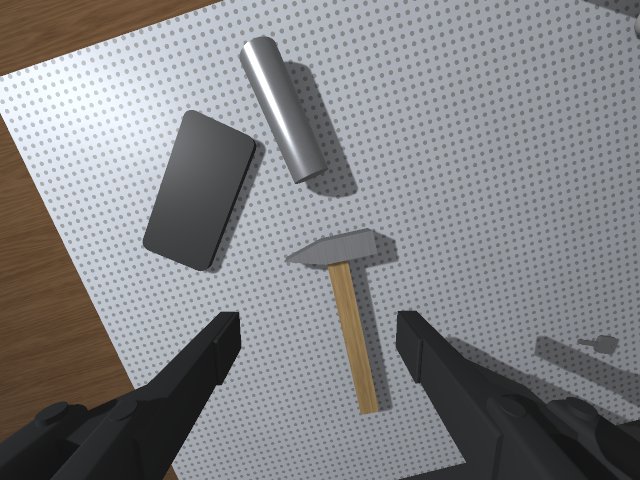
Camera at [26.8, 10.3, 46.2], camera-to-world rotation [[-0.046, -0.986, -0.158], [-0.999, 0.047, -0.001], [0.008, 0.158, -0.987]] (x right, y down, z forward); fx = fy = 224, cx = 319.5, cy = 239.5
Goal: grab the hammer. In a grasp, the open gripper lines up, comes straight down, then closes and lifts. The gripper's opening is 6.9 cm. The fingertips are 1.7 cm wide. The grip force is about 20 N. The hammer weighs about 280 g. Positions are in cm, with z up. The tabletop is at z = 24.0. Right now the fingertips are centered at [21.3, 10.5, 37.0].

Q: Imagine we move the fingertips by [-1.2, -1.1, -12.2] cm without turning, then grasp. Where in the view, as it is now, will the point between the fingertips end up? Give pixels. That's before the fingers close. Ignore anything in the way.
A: [330, 271]

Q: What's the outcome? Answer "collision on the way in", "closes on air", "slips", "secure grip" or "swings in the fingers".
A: secure grip

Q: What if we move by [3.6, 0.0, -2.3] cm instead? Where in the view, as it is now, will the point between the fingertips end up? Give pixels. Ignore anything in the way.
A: [315, 242]

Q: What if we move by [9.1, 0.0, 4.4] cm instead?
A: [296, 9]

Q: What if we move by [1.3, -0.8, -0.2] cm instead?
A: [335, 300]

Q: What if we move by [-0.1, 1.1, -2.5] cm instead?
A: [299, 306]

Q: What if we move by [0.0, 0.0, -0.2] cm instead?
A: [318, 327]

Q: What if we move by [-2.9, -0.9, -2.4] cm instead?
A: [337, 353]

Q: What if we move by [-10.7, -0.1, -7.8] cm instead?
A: [324, 393]

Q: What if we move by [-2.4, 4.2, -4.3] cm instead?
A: [255, 330]
